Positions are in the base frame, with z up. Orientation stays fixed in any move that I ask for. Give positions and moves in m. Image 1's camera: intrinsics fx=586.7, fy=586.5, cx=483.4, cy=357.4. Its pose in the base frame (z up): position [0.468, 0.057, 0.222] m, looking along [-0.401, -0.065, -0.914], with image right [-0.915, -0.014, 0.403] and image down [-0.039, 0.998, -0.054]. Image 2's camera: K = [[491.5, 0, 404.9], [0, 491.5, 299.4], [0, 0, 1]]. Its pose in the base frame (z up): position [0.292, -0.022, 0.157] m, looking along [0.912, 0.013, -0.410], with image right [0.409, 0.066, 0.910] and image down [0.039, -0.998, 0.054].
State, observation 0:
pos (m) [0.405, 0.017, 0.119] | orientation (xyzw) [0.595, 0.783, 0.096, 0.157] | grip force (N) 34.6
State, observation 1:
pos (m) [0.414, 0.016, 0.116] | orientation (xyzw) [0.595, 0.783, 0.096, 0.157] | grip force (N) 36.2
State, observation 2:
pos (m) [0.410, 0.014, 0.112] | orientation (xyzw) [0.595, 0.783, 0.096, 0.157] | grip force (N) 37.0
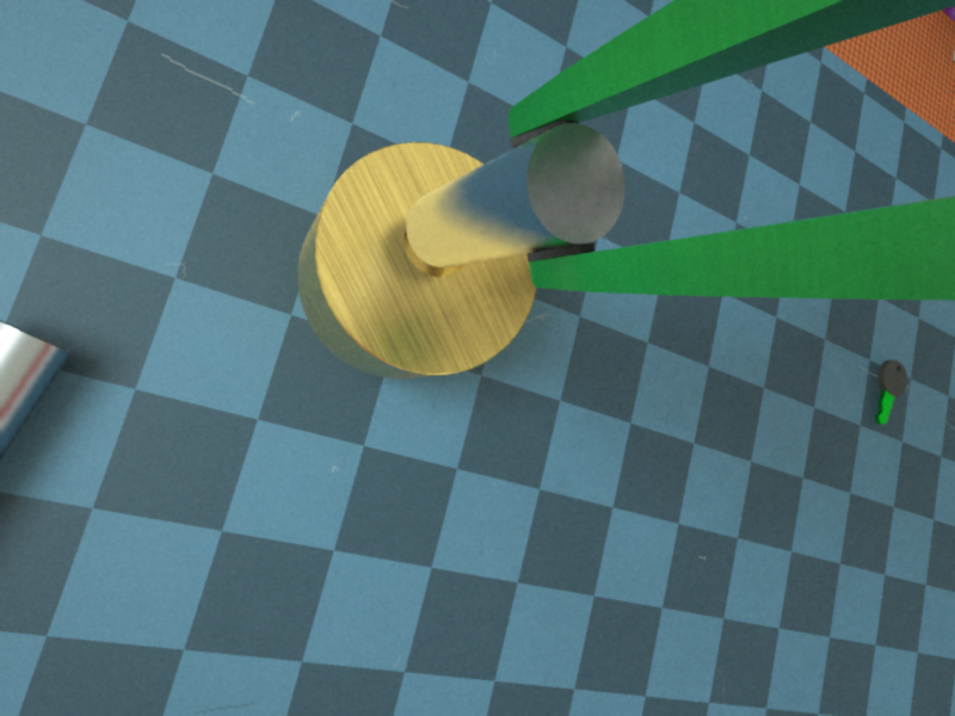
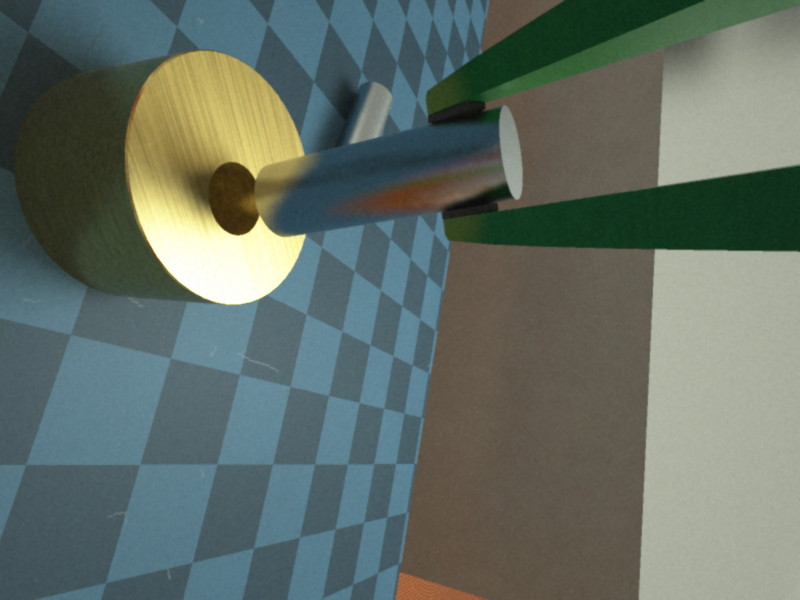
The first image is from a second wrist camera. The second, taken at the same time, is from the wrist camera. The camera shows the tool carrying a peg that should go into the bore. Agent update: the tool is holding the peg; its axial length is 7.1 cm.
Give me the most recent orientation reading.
[0.595, 0.783, 0.096, 0.157]
